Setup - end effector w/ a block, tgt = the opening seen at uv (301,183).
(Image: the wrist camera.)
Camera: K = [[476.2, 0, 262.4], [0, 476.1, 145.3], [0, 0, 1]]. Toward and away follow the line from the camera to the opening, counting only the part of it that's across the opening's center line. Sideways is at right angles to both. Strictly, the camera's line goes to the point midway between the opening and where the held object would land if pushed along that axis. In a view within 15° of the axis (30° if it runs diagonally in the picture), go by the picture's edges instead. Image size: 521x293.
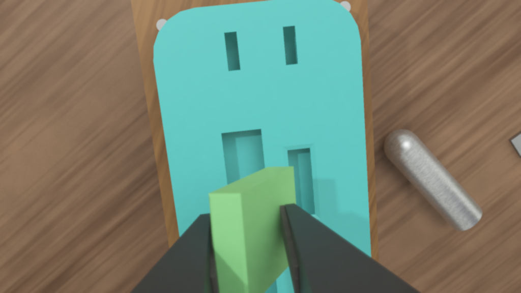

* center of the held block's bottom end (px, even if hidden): (284, 209)
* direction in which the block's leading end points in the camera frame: [0.38, -0.12, 0.92]
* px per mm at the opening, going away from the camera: 2.2
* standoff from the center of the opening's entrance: 45.9 mm
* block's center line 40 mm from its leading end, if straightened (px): (302, 264)
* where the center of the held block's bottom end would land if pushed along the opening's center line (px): (272, 172)
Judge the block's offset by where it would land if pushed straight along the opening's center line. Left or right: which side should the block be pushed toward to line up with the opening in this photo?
right
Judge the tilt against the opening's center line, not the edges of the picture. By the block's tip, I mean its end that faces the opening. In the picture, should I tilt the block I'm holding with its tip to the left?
Yes
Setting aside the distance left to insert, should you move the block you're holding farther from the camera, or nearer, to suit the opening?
Farther
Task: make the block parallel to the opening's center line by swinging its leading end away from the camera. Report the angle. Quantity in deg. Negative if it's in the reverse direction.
-15.4
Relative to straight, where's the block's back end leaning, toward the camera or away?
It's leaning toward the camera.
